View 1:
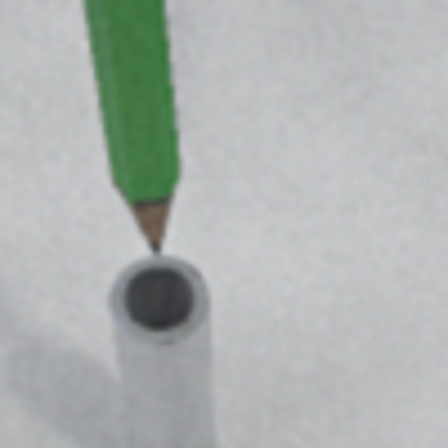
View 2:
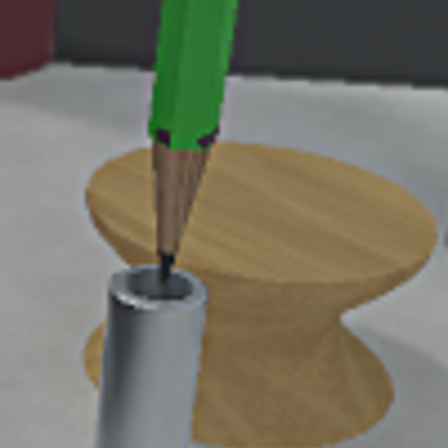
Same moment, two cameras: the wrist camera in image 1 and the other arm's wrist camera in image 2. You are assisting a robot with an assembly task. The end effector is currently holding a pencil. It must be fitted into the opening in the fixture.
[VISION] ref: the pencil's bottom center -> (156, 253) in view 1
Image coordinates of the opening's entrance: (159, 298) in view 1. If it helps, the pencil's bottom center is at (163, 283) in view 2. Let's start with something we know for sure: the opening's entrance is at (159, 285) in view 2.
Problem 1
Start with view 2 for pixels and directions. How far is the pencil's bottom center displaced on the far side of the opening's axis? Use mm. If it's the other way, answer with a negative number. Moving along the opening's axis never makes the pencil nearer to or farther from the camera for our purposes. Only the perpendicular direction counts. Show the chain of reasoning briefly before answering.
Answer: View 2: bottom at (163, 283), opening at (159, 285)
View 1: bottom at (156, 253), opening at (159, 298)
Let g be the gap along the axis, d the offset away from view 2's camera, and s the offset to the right in view 2
s ≈ 0.5 mm
In view 2 it looks 0.2 mm out along the axis: 0.9 g + 0.43 d = 0.2
In view 1 it looks 5.1 mm out along the axis: 0.43 g - 0.89 d + 0.14 s = 5.1
Solving: g = 2.4 mm, d = -4.5 mm
Answer: -4.5

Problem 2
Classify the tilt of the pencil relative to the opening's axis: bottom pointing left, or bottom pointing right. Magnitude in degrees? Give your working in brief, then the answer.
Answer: Bottom at (163, 283)
30 mm back along its center line: (197, 20)
If it were straight, that would be at (194, 20)
The difference has a component of 3.8 px right
At about 9.77 px/mm, that's 3.8 / 9.77 = 0.4 mm
Its upper end leans asin(0.4 / 30) = 1° that way, so its bottom points left
Answer: 1° left
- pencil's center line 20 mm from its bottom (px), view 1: (145, 167)
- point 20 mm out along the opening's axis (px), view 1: (150, 215)
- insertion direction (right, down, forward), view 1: [0.11, 0.58, 0.81]
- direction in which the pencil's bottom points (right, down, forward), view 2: [-0.12, 0.89, 0.45]
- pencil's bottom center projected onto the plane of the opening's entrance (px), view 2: (161, 302)
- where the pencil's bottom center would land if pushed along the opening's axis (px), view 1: (157, 262)
